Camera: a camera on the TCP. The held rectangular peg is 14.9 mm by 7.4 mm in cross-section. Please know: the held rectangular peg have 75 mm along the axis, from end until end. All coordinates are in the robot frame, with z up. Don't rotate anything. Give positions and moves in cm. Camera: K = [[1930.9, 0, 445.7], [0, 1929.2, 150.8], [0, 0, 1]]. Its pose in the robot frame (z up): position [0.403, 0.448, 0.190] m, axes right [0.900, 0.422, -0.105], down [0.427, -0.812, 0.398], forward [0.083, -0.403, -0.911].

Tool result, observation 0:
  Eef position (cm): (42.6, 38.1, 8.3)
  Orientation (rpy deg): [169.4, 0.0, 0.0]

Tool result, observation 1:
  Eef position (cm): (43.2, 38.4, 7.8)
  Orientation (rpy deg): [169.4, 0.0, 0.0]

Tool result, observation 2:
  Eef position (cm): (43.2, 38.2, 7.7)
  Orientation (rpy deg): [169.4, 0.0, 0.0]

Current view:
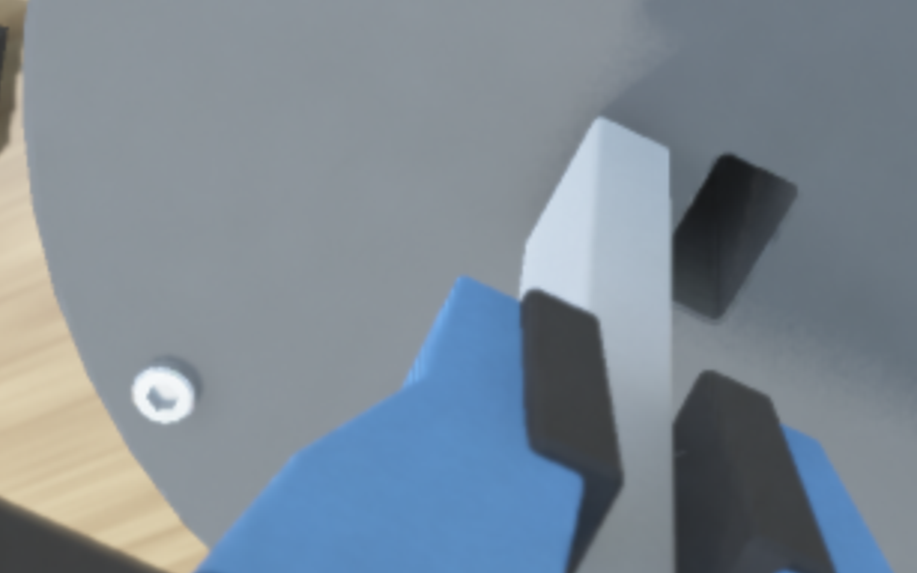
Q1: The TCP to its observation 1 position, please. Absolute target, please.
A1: (43.2, 38.4, 7.8)
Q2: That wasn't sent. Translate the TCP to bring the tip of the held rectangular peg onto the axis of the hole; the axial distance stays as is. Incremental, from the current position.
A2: (1.2, 0.1, 0.0)
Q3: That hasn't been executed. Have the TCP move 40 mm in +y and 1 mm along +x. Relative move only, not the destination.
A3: (0.1, 4.0, 0.0)
